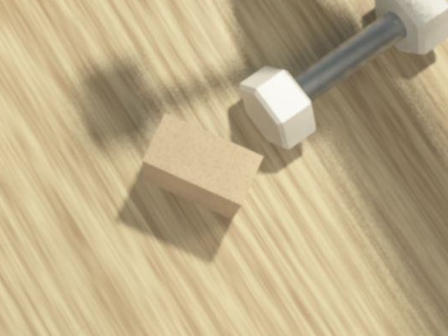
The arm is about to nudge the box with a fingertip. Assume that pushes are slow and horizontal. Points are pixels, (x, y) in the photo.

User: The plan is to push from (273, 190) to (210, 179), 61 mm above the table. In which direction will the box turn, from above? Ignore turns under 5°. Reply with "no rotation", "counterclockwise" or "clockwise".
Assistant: clockwise
